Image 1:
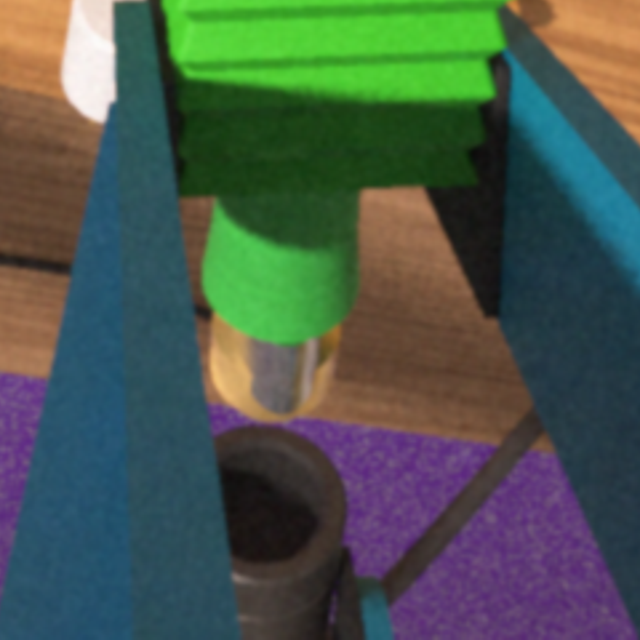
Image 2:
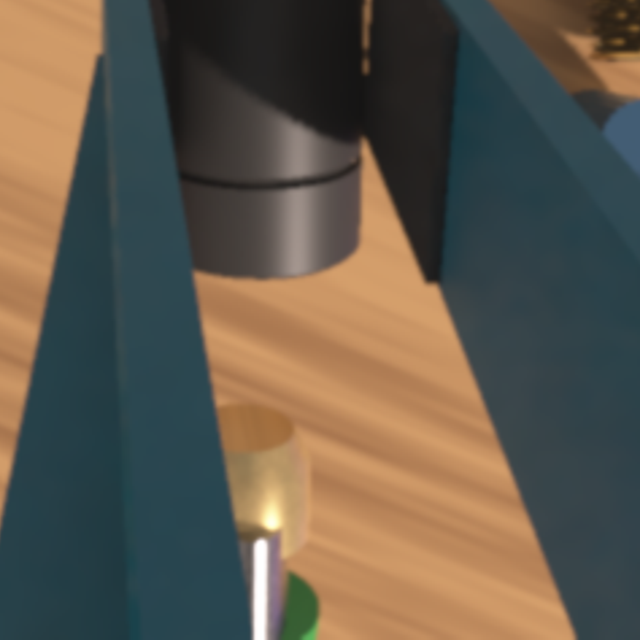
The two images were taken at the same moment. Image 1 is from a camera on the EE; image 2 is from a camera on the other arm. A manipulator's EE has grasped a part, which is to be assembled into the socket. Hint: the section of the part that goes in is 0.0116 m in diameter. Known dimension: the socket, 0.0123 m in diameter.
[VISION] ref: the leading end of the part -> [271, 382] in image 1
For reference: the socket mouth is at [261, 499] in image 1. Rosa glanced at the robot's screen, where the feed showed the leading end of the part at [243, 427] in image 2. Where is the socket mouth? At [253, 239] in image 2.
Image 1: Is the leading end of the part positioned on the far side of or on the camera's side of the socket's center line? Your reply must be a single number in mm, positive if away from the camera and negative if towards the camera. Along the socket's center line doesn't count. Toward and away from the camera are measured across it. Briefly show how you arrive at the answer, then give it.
Image 1: tip at [271, 382], socket at [261, 499]
Image 2: tip at [243, 427], socket at [253, 239]
Let g be the gap along the axis, d the offset away from image 1's camera, and s the offset to the right in image 1
s ≈ -0.1 mm
In image 1 it looks 10.6 mm out along the axis: 0.48 g + 0.88 d = 10.6
In image 2 it looks 15.9 mm out along the axis: 0.93 g - 0.35 d + 0.11 s = 15.9
Solving: g = 18.0 mm, d = 2.3 mm
=> +2.3
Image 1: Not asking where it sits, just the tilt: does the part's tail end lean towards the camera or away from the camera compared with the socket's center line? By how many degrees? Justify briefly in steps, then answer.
Tip at [271, 382]
30 mm back along its center line: [289, 177]
If it were straight, that would be at [288, 178]
The difference has a component of 0.1 px away from the camera
At about 9.53 px/mm, that's 0.1 / 9.53 = 0.0 mm
Its tail end leans asin(0.0 / 30) = 0° that way
=> 0°
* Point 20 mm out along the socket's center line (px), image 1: [271, 391]
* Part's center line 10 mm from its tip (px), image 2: [242, 532]
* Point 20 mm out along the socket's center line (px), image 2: [250, 462]
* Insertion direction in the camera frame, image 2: [-0.01, -0.98, -0.20]
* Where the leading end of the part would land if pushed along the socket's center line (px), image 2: [245, 229]
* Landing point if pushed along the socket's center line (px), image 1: [262, 479]
